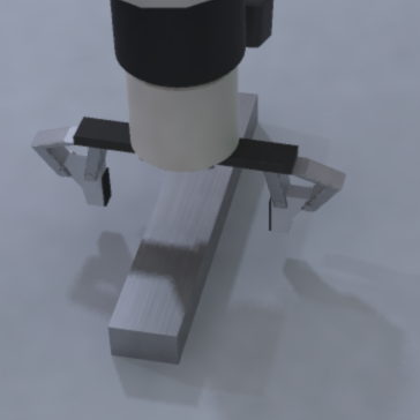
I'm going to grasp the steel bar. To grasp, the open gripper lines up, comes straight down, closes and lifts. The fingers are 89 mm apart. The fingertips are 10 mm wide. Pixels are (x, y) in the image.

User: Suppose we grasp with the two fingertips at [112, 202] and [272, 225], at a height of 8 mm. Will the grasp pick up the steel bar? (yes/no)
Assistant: yes
